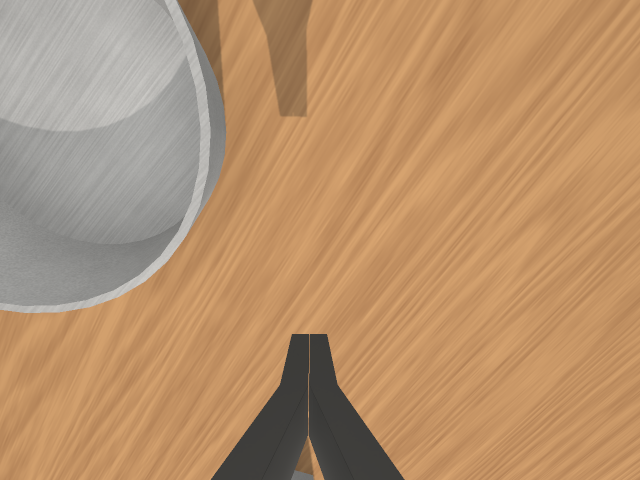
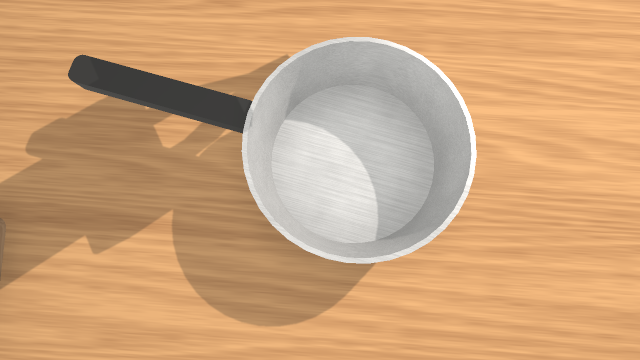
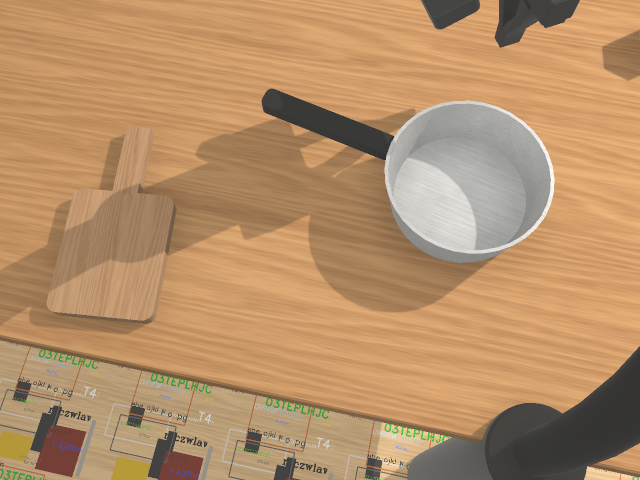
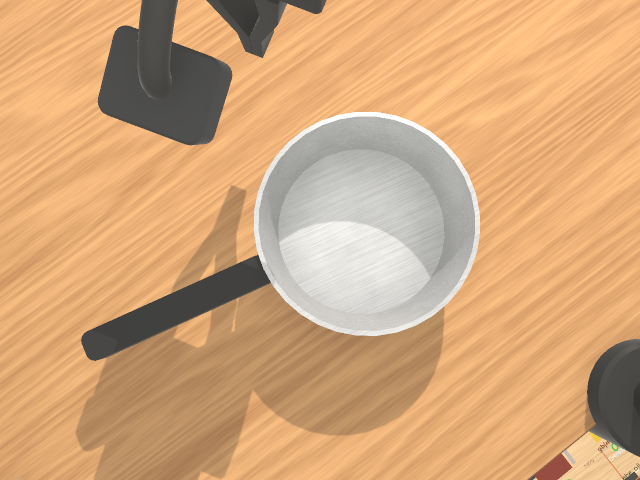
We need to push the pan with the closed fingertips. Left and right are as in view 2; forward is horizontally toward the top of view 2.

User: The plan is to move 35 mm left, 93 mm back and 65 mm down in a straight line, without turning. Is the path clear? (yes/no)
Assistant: no
